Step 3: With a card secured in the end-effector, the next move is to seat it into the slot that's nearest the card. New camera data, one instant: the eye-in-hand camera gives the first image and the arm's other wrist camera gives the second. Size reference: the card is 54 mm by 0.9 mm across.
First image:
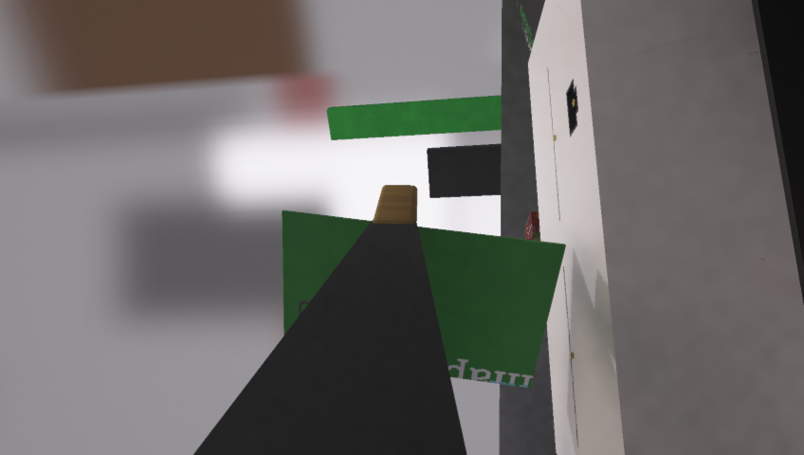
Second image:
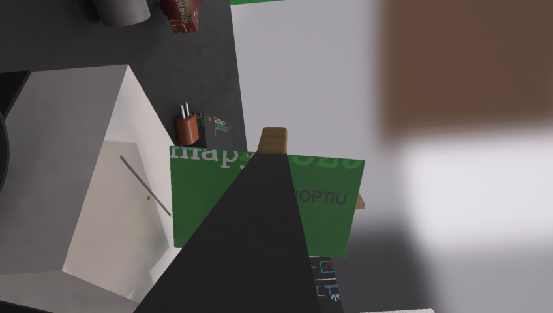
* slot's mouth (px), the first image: (570, 354)
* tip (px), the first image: (547, 321)
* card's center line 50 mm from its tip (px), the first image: (391, 300)
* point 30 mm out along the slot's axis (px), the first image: (473, 355)
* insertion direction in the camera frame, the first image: [0.99, -0.04, -0.12]
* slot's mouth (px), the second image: (149, 190)
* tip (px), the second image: (171, 199)
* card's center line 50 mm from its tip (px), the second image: (279, 207)
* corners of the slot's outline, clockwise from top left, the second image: (122, 155), (170, 213), (170, 216), (121, 159)
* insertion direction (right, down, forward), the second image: [-1.00, 0.07, 0.03]
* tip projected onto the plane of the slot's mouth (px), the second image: (158, 200)
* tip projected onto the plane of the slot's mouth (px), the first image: (567, 320)

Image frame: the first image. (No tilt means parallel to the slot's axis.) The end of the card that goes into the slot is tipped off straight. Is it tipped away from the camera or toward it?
away

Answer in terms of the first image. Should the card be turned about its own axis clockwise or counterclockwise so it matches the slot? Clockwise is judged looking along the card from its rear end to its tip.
counterclockwise

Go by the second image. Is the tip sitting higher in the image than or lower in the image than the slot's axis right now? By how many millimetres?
lower, 4.9 mm

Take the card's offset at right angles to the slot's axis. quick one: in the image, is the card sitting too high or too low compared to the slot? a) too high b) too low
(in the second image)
b
